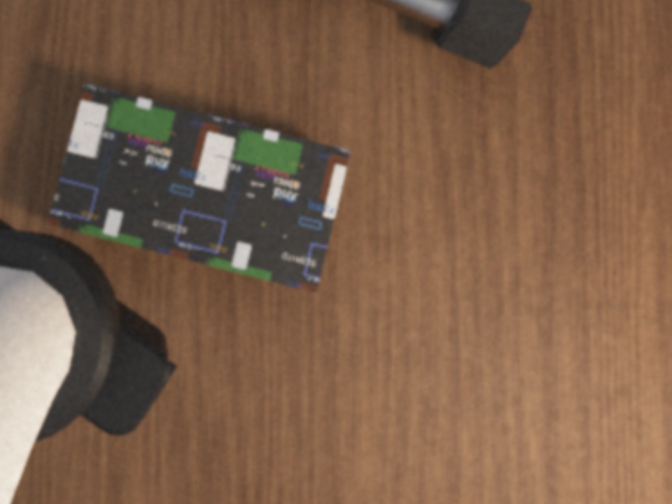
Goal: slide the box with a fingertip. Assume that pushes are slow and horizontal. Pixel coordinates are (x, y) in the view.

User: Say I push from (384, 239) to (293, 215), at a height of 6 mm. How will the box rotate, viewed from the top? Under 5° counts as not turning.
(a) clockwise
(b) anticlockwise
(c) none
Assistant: c
